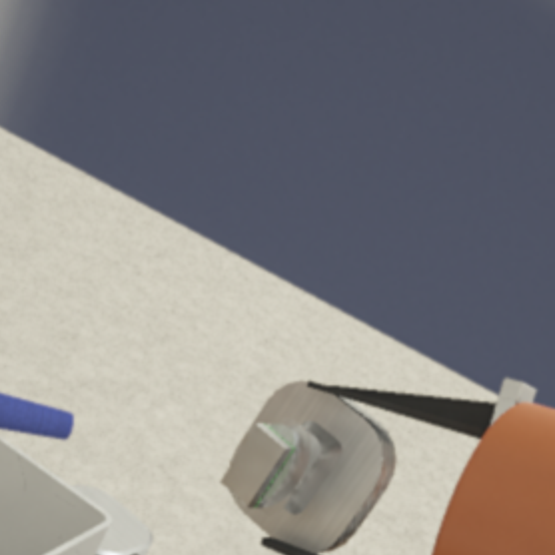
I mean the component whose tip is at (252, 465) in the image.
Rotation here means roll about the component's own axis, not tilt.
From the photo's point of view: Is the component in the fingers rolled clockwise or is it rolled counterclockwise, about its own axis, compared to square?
clockwise
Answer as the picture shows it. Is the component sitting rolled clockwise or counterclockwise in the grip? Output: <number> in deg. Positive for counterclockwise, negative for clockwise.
-20
